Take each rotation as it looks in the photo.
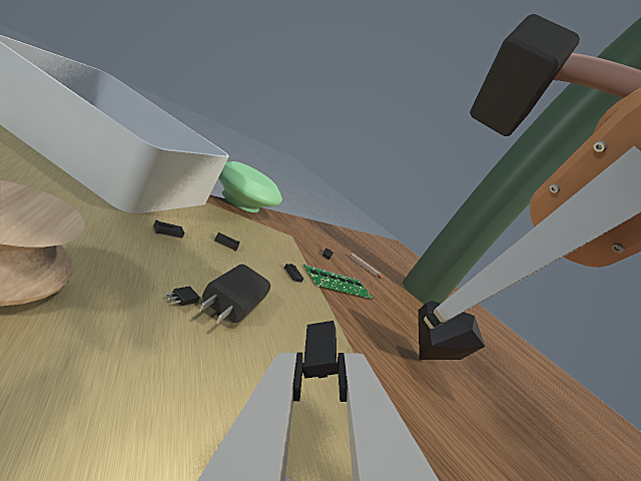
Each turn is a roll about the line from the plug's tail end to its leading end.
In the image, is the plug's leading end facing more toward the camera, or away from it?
Away

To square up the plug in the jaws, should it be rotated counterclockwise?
No
